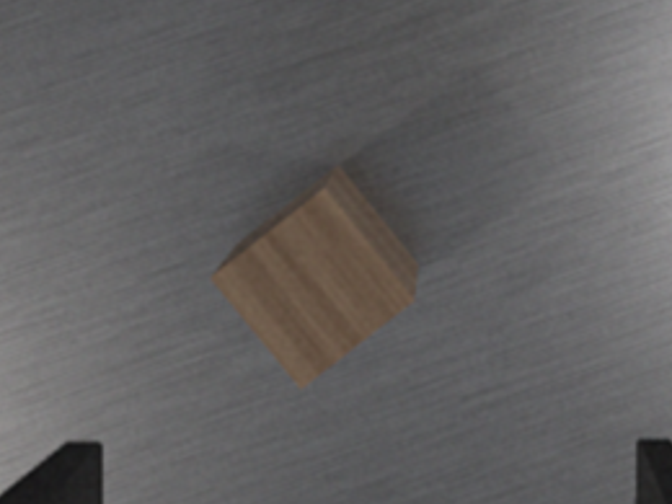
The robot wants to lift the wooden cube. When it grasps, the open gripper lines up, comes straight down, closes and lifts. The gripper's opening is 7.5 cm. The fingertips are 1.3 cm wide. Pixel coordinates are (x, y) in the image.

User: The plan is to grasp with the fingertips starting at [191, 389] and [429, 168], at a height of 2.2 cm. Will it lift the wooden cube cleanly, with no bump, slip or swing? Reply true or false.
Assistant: true
